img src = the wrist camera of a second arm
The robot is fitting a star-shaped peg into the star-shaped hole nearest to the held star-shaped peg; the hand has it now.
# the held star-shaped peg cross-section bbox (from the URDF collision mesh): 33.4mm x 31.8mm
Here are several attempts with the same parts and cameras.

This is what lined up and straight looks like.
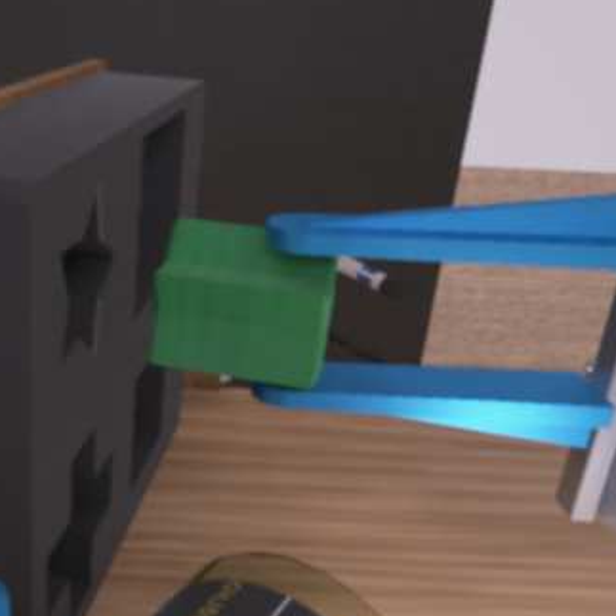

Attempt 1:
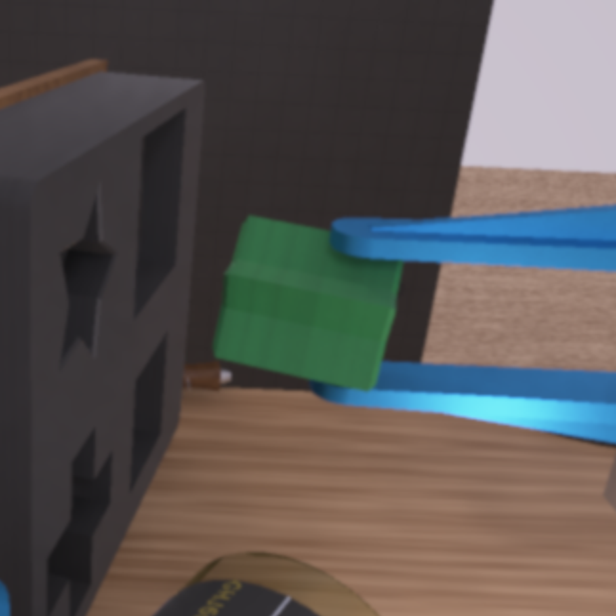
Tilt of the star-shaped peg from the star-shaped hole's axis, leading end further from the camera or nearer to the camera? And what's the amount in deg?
Nearer, 0.9 degrees
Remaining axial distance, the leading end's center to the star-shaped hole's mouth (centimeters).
3.08 cm
